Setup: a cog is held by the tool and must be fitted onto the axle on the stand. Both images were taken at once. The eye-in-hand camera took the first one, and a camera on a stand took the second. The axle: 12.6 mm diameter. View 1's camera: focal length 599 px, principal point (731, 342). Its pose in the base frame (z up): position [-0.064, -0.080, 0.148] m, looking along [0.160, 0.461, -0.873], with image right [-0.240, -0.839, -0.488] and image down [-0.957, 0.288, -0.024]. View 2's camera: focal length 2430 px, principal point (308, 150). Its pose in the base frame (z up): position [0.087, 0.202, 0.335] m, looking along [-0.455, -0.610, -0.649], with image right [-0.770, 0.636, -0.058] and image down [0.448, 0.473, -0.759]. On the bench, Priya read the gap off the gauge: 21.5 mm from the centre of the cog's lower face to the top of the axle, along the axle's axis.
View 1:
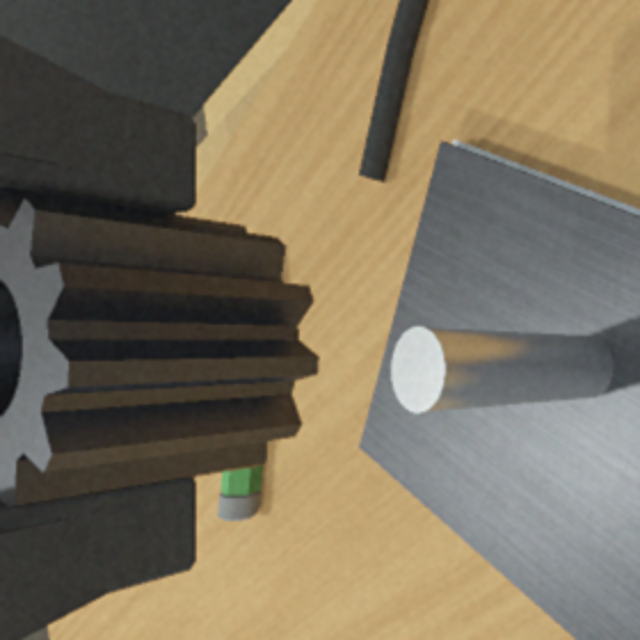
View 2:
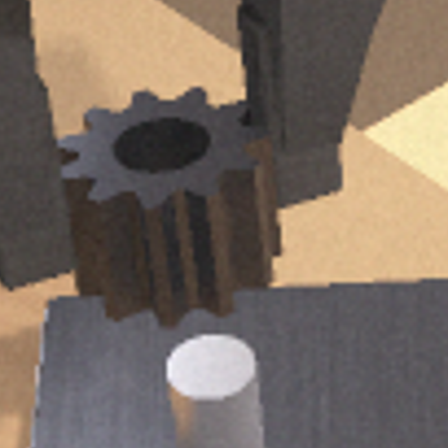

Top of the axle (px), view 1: (417, 369)
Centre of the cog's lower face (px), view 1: (240, 346)
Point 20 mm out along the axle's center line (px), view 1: (257, 372)
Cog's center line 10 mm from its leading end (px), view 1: (127, 347)
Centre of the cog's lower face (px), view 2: (177, 263)
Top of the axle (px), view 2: (211, 366)
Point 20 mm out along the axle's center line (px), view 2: (198, 262)
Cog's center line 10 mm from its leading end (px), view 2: (169, 202)
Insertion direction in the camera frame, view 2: [0.06, 0.76, 0.65]
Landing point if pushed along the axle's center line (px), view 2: (192, 375)
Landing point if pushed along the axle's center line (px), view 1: (415, 349)
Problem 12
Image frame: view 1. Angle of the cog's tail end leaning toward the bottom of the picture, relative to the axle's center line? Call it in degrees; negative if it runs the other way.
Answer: 1
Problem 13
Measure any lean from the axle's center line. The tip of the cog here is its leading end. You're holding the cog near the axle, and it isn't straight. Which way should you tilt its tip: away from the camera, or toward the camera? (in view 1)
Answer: toward
